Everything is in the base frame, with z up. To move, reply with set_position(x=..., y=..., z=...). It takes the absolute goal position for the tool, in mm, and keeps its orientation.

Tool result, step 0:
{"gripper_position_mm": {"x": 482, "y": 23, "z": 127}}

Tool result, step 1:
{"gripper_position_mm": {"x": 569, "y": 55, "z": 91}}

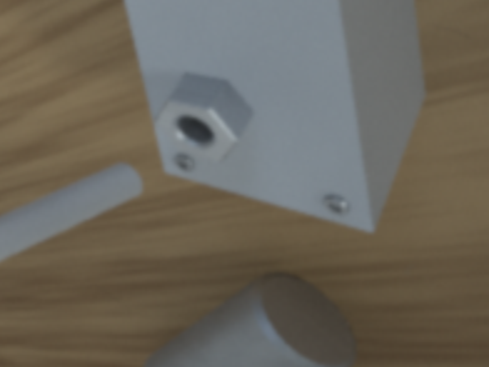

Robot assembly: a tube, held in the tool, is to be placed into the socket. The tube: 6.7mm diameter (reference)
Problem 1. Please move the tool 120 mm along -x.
set_position(x=449, y=55, z=91)
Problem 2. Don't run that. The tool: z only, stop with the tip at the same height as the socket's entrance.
set_position(x=569, y=55, z=70)
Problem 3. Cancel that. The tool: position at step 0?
{"x": 482, "y": 23, "z": 127}
